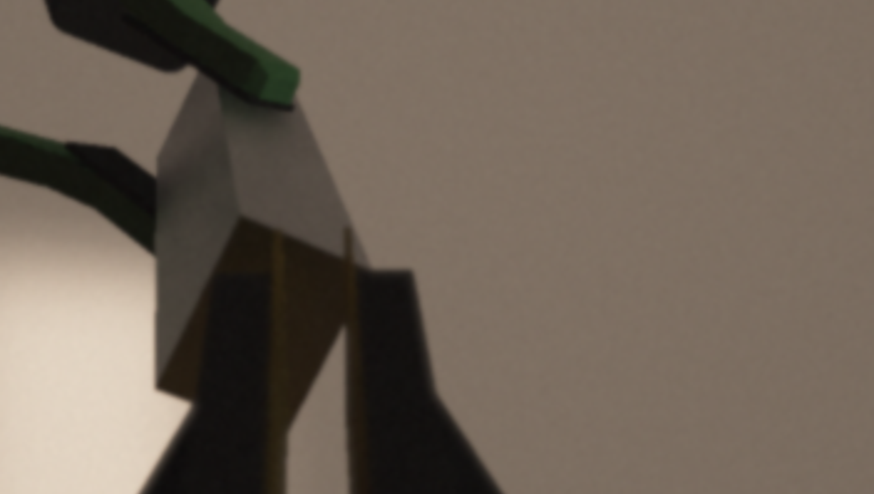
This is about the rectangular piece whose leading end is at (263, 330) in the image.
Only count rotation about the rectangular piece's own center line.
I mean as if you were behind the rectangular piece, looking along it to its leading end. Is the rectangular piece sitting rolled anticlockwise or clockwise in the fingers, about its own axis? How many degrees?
1° anticlockwise

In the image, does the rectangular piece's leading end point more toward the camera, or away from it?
Toward
